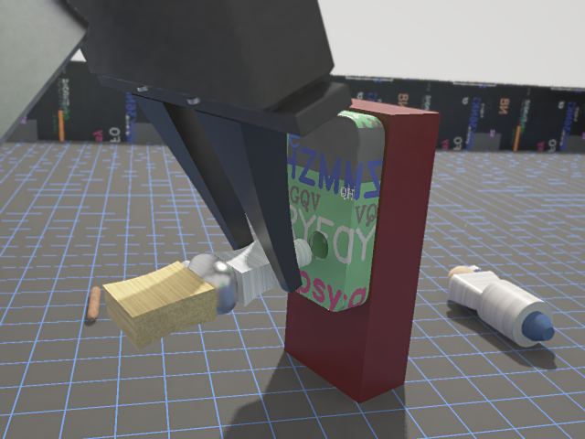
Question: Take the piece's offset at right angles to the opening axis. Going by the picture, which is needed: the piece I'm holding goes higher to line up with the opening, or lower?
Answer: higher
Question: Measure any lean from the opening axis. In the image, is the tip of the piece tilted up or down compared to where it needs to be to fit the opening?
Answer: up
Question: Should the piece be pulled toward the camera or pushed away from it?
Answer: pulled
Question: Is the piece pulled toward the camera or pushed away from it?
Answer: pushed
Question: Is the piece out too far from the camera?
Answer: Yes
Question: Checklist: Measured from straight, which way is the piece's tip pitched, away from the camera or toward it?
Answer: The tip is pitched 6° toward the camera.
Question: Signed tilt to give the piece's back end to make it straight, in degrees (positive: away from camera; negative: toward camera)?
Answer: -6°
